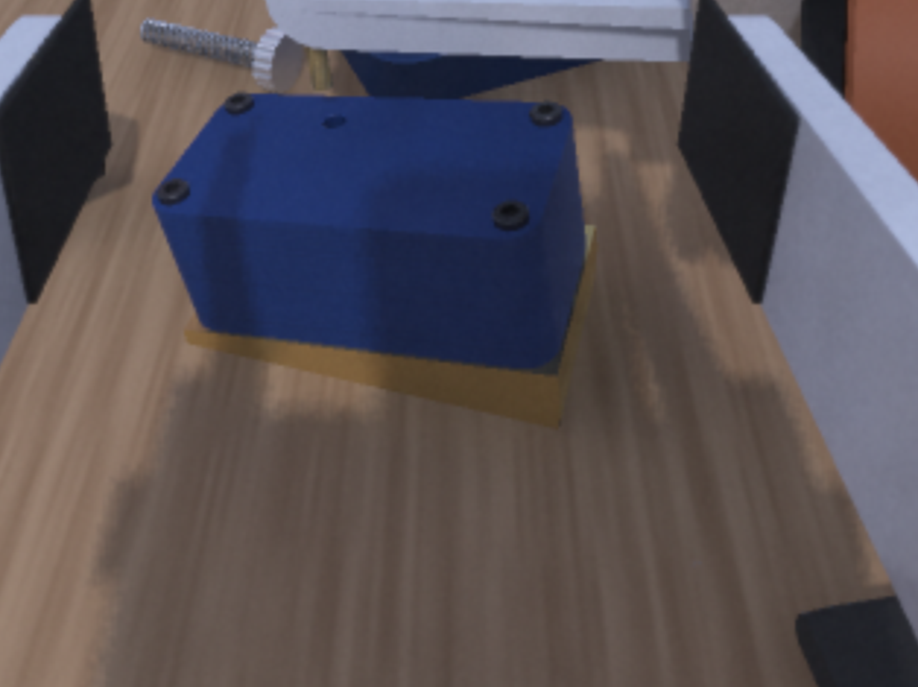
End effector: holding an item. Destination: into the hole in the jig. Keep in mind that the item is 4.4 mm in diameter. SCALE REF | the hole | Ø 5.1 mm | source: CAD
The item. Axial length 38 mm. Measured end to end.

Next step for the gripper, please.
Swing the item's rear end 4.6 degrees to the left and 6.1 degrees toward the viewer, pivoting on its tip. Move the item 2.2 mm away from the viewer. Then push it straight in.
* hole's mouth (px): (334, 121)
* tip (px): (322, 86)
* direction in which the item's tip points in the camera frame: [0.13, 0.89, 0.44]
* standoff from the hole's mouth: 10.6 mm
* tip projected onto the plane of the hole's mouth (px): (333, 126)
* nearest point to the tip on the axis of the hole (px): (323, 81)
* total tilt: 7.6 degrees
